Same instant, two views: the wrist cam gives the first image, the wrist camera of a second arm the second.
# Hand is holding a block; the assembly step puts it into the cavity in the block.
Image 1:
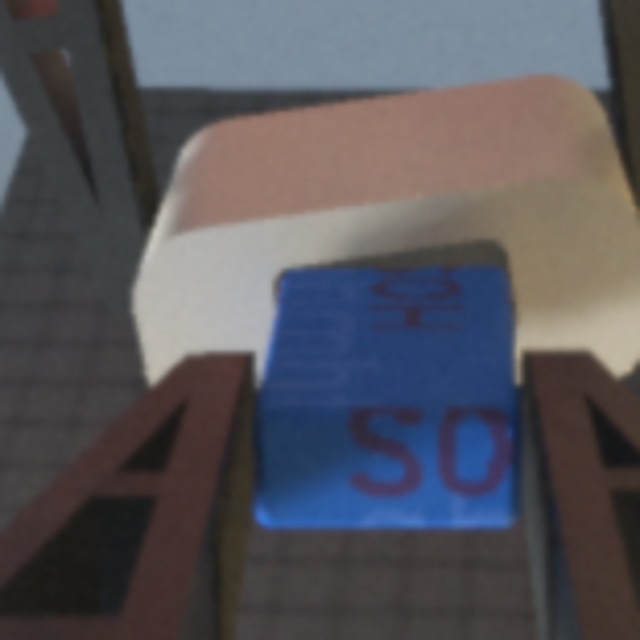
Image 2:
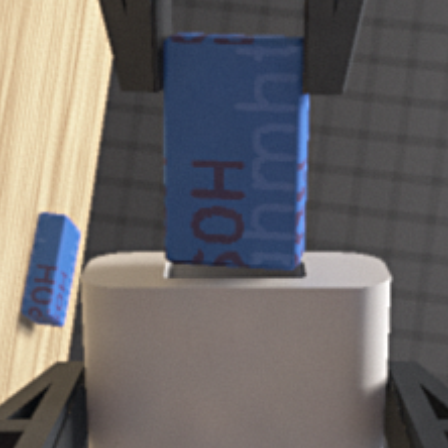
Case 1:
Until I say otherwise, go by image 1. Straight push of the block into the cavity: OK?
No. Roll the block 8° counterclockwise, as seen from its tail end. Then push it straight in.
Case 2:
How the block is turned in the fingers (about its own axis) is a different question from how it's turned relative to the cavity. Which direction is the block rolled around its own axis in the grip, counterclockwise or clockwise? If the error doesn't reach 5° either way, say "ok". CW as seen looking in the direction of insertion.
ok
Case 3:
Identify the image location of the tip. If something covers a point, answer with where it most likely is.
[396, 316]
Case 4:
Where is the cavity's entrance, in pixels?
[396, 310]
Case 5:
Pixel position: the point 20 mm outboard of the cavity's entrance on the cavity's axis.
[395, 394]
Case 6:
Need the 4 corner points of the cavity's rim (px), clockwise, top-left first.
[268, 270], [505, 235], [522, 349], [288, 383]
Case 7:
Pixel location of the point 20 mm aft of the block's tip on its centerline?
[391, 401]
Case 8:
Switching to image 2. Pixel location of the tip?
[234, 260]
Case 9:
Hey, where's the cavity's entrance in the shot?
[235, 269]
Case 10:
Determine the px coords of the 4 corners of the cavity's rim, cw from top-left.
[167, 259], [303, 259], [307, 278], [162, 278]
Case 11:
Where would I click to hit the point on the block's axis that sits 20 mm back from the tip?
[236, 130]
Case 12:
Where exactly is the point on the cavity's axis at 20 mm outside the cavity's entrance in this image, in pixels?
[234, 140]
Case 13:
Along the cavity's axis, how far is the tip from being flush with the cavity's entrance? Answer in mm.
1 mm
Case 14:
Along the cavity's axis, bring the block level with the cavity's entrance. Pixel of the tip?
[234, 269]
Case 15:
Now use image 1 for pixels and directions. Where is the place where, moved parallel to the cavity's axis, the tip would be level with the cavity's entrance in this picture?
[396, 310]
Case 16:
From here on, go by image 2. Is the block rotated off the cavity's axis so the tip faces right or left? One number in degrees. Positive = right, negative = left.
-1
